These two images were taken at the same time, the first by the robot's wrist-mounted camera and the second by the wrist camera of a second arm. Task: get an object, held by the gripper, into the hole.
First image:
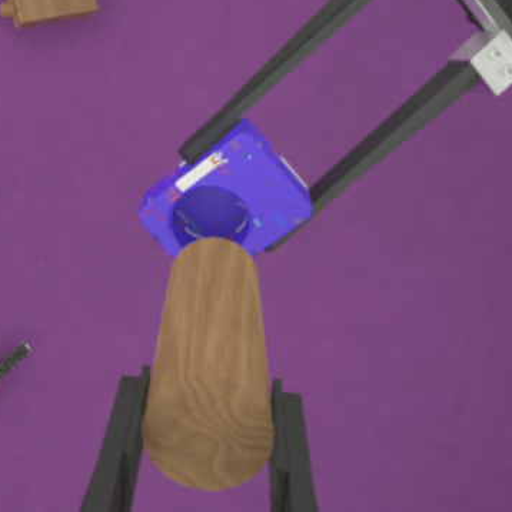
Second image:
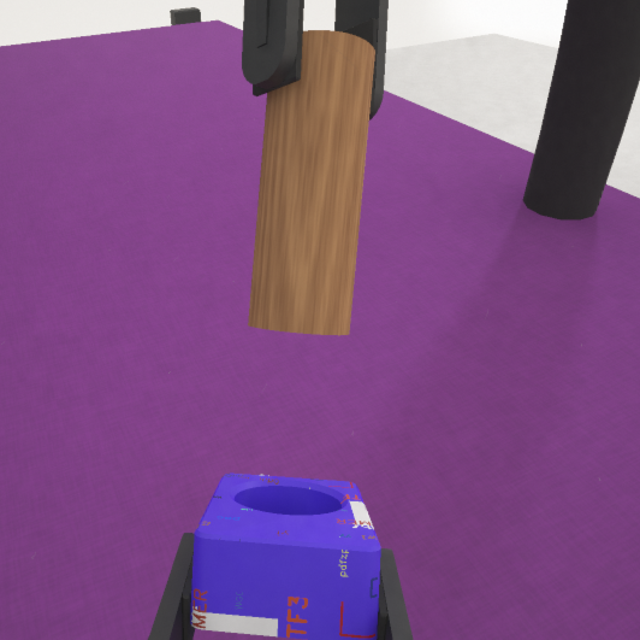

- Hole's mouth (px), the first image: (209, 225)
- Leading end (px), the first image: (214, 278)
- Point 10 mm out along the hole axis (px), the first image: (208, 238)
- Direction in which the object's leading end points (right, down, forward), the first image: [0.08, -0.23, 0.97]
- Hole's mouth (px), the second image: (287, 495)
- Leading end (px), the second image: (298, 329)
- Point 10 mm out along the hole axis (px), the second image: (289, 455)
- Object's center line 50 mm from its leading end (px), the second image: (316, 122)
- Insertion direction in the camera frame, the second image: [-0.05, 1.00, -0.02]
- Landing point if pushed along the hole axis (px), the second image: (290, 501)
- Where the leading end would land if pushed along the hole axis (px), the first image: (219, 216)

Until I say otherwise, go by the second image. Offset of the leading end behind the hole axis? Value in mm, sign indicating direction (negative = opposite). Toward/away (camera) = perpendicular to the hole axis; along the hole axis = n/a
-4.8

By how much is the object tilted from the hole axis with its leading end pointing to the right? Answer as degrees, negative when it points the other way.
-2

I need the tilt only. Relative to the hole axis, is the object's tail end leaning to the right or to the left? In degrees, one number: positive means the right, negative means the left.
2

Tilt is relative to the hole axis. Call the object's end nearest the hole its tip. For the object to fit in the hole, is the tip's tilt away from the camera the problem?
Yes

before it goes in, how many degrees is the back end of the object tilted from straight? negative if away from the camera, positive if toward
+4°
